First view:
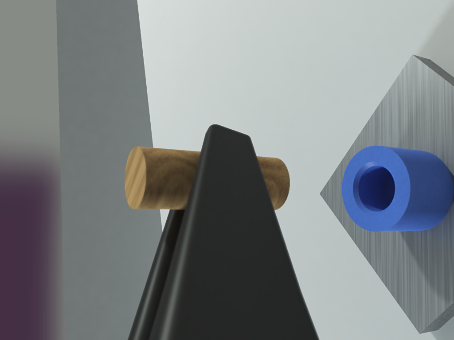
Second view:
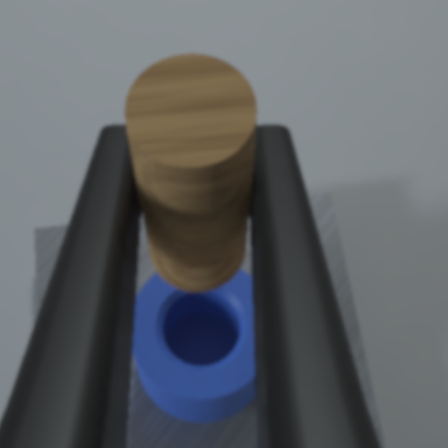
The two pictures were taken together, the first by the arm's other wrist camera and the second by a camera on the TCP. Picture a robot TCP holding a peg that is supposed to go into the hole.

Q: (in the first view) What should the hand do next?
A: It's lined up and straight, so guide it straight in.
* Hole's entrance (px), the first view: (373, 188)
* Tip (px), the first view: (273, 183)
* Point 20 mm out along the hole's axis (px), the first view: (321, 186)
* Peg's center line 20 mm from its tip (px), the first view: (202, 180)
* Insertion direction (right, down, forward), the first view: [0.86, 0.05, 0.51]
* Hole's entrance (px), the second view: (201, 325)
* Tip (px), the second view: (197, 246)
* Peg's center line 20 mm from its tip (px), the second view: (194, 180)
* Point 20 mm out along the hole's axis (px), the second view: (199, 286)
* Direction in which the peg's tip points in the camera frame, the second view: [-0.01, 0.46, 0.89]
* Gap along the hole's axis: 36.1 mm
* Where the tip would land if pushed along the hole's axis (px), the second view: (201, 326)
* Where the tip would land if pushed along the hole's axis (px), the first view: (373, 188)
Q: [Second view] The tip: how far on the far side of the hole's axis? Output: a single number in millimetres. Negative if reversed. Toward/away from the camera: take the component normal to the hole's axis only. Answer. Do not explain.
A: -0.1
